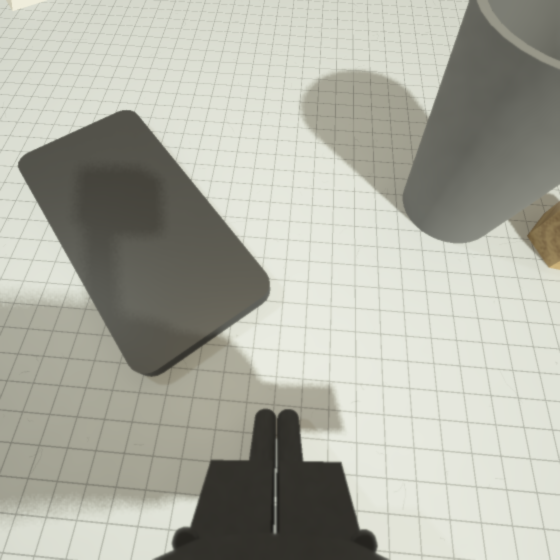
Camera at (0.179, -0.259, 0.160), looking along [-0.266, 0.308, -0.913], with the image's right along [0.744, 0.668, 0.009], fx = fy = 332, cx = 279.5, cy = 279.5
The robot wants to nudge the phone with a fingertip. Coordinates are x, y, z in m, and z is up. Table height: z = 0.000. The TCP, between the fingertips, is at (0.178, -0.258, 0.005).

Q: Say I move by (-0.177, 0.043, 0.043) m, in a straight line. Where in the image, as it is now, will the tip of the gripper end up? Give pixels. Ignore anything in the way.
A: (69, 90)

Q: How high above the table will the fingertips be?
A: 0.048 m

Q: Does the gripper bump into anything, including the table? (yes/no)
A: no
